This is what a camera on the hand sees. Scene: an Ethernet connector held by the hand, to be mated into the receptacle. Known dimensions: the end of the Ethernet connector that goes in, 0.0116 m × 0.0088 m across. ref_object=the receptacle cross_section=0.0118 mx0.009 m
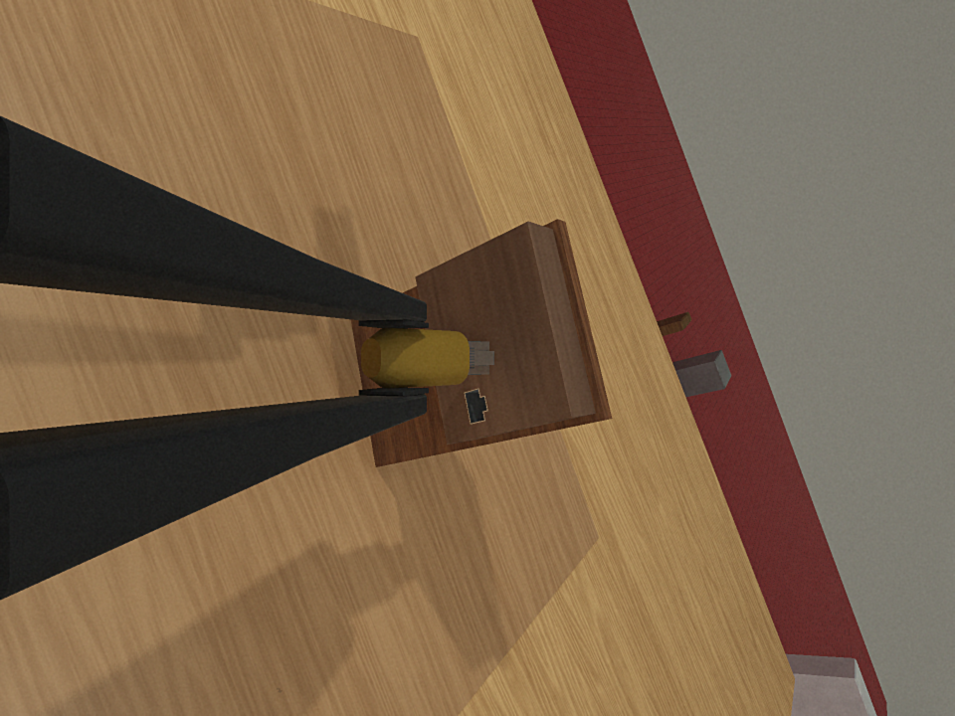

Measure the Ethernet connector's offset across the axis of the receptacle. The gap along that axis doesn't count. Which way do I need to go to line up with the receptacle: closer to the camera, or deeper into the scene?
Deeper into the scene.
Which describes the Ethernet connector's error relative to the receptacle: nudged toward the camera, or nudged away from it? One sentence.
It's nudged toward the camera.
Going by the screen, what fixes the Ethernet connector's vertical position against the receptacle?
Bring it lower
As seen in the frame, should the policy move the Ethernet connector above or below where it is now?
Below
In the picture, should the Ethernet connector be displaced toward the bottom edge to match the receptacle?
Yes
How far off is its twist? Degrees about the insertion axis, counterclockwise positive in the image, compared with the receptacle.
-15
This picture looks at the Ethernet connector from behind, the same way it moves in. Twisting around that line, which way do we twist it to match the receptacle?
Counterclockwise.
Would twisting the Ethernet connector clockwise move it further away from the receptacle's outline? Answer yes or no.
Yes
